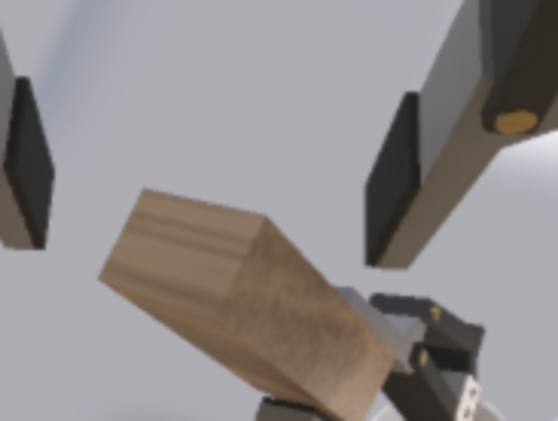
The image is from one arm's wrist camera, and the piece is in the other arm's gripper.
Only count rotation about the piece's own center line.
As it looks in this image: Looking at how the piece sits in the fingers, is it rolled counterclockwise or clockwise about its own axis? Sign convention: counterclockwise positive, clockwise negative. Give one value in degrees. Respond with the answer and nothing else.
-9
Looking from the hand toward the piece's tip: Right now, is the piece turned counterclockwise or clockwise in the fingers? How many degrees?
counterclockwise, 9°
